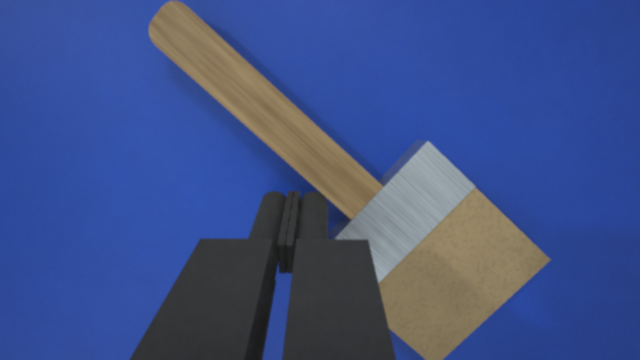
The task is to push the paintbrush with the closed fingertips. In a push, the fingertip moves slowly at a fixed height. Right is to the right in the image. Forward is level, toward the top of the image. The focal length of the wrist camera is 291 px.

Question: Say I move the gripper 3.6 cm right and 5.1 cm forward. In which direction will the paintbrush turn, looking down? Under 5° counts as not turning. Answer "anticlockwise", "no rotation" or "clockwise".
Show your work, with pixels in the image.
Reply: The push goes from [294, 203] to [387, 71].
In the image, it goes mostly up.
The center of mass is at [376, 210].
The push's line passes left of the center of mass.
Pushing up, left of the center of mass, turns it clockwise.
Answer: clockwise

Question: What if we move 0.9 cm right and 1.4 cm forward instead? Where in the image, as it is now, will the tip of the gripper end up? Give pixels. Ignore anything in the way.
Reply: [316, 170]

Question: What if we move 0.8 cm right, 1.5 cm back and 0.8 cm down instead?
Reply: [314, 232]

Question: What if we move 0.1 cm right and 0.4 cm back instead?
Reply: [296, 212]

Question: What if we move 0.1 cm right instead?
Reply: [297, 203]

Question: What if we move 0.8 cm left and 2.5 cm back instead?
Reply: [275, 262]
